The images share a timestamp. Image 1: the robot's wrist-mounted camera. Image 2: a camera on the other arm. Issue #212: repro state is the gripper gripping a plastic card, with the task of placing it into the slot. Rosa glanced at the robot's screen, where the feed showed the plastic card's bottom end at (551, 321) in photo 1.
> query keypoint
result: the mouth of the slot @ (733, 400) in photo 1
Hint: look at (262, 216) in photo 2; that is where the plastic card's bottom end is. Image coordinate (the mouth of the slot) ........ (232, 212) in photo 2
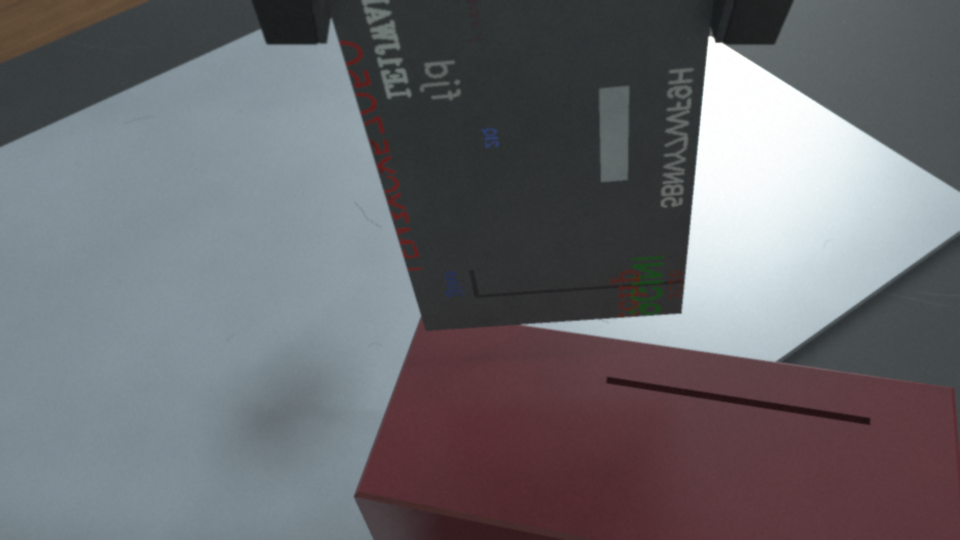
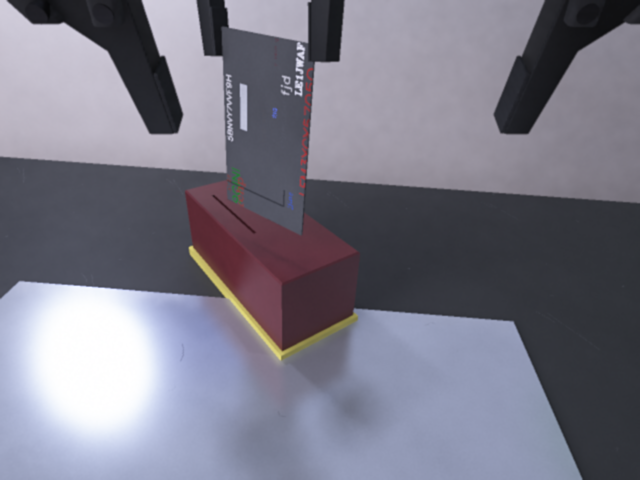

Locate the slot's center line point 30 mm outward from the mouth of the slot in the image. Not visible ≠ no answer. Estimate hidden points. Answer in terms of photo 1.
(750, 315)

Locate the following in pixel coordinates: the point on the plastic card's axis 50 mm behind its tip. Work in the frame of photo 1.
(535, 154)

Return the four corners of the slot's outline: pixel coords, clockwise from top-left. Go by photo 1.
(609, 376), (867, 417), (868, 425), (607, 383)

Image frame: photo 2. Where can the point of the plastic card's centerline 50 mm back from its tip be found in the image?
(264, 120)

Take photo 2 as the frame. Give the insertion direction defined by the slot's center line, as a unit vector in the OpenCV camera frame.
[-0.04, 0.84, 0.55]

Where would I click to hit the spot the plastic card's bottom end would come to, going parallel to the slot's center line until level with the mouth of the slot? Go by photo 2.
(263, 243)

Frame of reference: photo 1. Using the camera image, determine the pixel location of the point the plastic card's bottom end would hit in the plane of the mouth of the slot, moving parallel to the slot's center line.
(555, 366)

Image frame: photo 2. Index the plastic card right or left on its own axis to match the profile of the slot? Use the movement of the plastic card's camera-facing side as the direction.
left

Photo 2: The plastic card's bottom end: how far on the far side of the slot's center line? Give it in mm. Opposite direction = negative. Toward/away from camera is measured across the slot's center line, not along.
-35.6

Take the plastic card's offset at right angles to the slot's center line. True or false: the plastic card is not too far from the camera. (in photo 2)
True

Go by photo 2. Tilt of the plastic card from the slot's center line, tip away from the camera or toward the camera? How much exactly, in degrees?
toward, 1°

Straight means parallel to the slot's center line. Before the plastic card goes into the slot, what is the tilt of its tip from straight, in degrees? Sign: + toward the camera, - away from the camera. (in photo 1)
-3°

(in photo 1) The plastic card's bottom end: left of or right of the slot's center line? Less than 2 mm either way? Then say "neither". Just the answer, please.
left
